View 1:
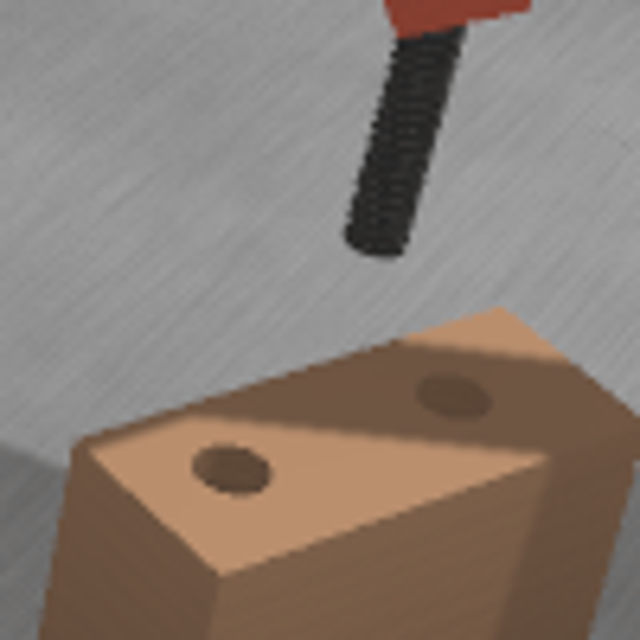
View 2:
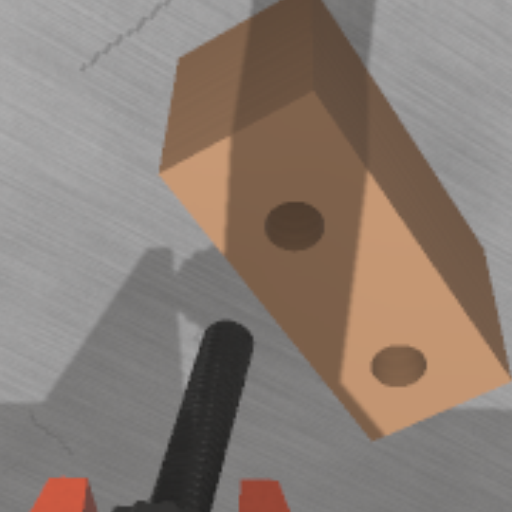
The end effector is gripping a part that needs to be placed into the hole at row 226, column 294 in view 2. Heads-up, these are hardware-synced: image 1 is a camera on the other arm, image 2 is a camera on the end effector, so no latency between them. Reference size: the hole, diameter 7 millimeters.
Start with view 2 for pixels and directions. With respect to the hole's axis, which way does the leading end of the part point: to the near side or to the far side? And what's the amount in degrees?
4° to the far side

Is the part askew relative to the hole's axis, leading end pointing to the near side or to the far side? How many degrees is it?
4° to the far side
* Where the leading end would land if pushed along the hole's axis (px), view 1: [351, 342]
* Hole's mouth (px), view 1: [453, 396]
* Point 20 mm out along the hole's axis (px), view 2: [294, 338]

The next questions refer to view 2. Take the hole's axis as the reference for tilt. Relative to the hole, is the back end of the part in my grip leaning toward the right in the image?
No

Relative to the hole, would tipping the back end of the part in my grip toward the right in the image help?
Yes
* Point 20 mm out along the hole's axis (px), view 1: [499, 208]

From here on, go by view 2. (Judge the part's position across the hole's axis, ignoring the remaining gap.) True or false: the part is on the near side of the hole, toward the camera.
False

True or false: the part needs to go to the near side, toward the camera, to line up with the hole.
True
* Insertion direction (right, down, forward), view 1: [-0.23, 0.84, 0.50]
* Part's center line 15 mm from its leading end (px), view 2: [203, 425]
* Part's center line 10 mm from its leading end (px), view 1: [401, 143]
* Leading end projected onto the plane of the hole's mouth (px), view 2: [232, 283]
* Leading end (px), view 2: [228, 340]
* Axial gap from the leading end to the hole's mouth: 10.5 mm
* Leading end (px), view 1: [373, 244]
